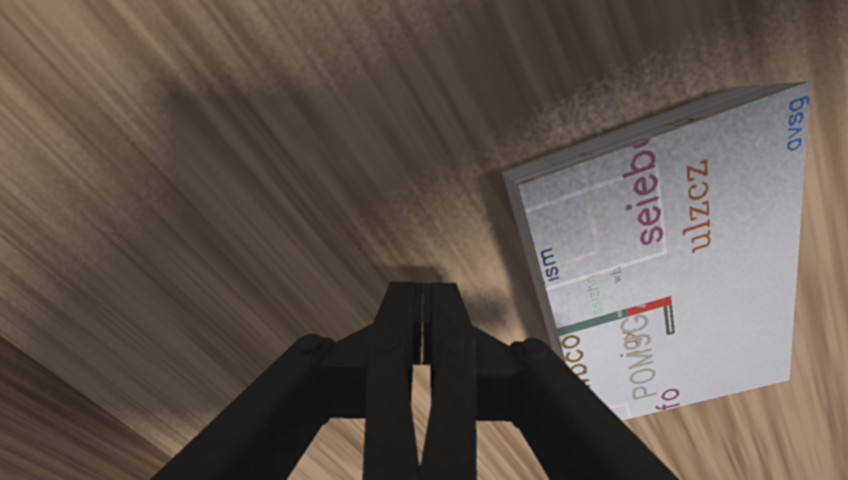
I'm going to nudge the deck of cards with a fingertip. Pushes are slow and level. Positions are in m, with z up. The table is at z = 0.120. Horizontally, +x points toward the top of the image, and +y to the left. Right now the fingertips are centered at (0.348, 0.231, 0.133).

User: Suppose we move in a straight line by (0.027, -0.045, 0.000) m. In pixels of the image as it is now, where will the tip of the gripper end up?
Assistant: (594, 216)

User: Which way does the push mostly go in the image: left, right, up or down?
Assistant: right

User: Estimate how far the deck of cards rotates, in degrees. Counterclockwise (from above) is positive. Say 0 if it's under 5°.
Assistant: -25
